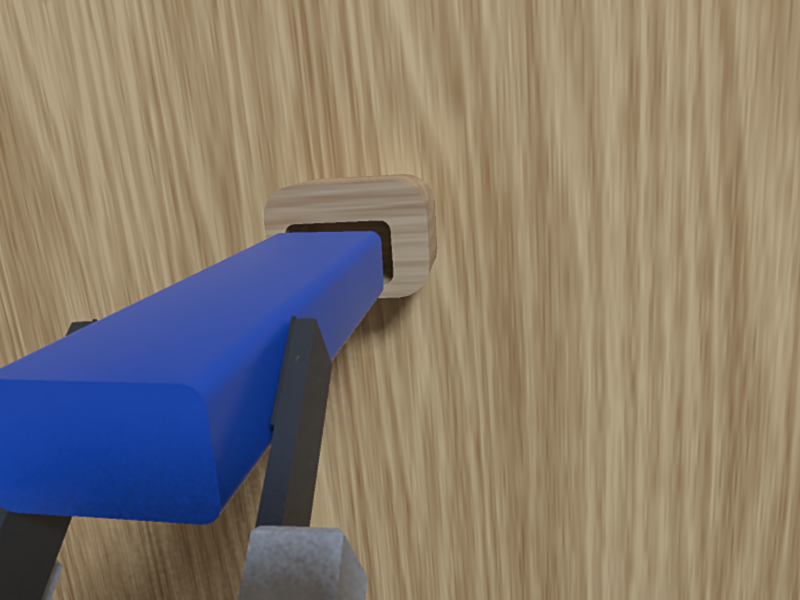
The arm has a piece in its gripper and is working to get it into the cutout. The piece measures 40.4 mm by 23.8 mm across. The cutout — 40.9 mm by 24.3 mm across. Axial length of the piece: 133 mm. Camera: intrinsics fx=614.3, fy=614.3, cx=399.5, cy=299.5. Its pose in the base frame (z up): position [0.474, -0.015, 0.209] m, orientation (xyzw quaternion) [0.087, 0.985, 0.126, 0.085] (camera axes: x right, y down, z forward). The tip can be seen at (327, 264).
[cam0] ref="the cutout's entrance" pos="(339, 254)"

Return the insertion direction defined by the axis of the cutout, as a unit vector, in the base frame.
[0.00, 0.00, -1.00]

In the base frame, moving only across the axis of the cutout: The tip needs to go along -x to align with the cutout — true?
Yes

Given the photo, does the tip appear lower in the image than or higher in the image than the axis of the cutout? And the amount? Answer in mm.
1.4 mm lower

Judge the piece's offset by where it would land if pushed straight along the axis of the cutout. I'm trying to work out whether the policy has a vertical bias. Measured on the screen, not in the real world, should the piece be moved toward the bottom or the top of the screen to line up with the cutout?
Top

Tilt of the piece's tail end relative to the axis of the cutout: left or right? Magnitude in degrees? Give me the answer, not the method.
1 deg left

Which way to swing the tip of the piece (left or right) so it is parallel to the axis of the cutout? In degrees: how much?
1 deg left

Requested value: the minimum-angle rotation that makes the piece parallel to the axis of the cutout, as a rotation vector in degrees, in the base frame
[0, -1, 0]

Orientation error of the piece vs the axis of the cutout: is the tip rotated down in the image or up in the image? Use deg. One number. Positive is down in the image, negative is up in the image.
-1
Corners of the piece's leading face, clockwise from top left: (270, 233), (380, 231), (384, 296), (277, 296)
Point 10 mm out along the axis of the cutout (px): (332, 259)
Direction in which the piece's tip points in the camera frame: [0.16, -0.27, 0.95]
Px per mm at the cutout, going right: 2.6
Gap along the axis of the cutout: 13.0 mm
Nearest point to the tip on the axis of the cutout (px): (330, 261)
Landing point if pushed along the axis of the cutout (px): (336, 257)
